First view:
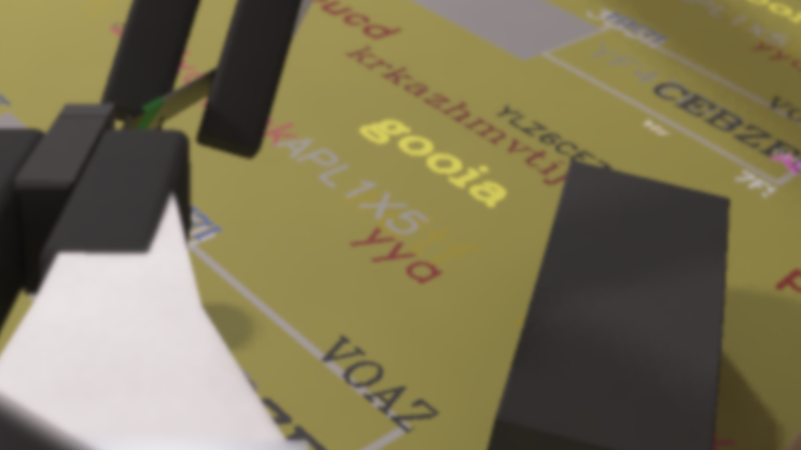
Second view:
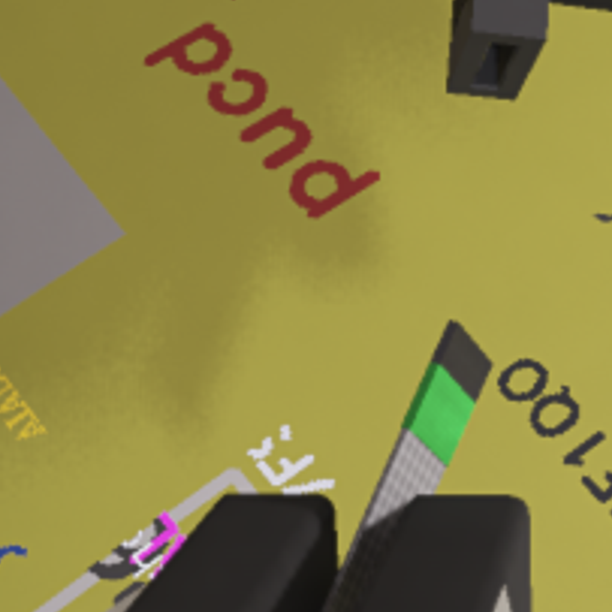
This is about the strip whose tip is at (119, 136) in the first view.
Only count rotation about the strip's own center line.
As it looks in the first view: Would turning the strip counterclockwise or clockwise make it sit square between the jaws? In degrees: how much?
Counterclockwise, 16°
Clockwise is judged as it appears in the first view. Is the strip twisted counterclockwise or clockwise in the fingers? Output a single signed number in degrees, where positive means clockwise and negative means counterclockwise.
+16
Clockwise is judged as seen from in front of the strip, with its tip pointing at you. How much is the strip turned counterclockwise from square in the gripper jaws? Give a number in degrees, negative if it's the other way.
-16
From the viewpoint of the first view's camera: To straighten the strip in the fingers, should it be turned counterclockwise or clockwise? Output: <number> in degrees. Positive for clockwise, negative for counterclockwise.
-16
